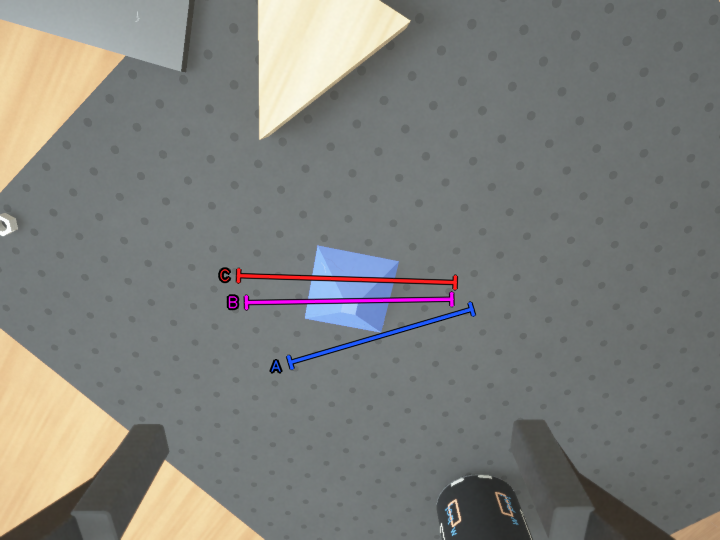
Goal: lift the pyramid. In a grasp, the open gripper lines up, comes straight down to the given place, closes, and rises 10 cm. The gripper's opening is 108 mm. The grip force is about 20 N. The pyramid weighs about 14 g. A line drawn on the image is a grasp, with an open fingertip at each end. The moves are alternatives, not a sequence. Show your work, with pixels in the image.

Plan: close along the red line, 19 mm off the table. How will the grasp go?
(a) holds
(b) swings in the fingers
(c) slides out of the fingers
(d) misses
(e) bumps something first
Open fingertips: (238, 275) and (455, 282)
Way in: clear.
Between the pads: nothing. They close 4 mm short of it.
Answer: d

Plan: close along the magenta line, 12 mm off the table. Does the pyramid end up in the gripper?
Open fingertips: (246, 302) and (451, 299)
Way in: clear.
The fingers overlap it by 9 mm from their tips.
They meet a corner or a slope.
That's too steep for friction to hold.
Answer: No.
